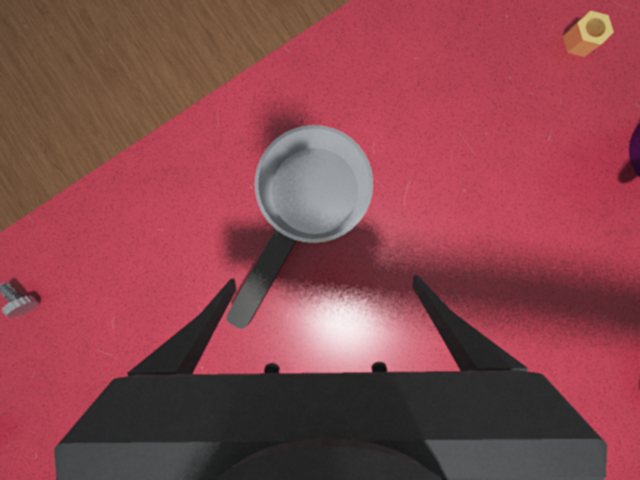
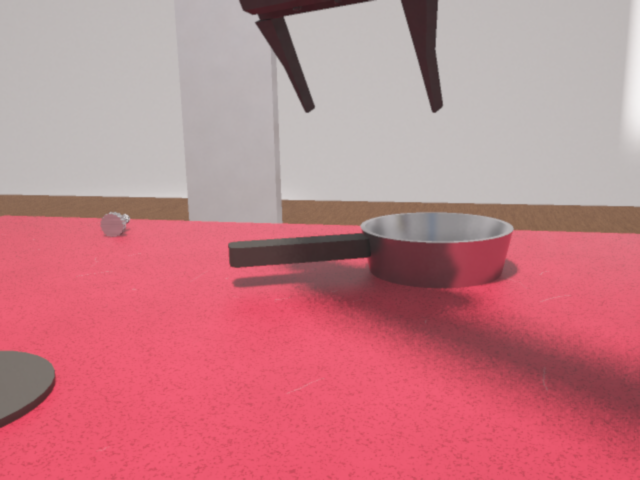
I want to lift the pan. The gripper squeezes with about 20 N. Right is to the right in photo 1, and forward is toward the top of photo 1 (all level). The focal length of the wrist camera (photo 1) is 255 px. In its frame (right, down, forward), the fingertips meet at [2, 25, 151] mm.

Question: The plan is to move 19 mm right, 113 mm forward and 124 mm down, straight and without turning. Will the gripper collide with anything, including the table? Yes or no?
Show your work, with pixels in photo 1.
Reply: Path of the gripper's tip: [323, 282] to [341, 163]
Height above the table: 121 mm to -3 mm
After 159 mm, a finger hits the pan at [291, 171].
Answer: Yes

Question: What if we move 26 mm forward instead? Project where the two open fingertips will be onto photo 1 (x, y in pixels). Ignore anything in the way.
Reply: [236, 240] and [412, 237]

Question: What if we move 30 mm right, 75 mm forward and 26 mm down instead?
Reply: [292, 172] and [441, 169]
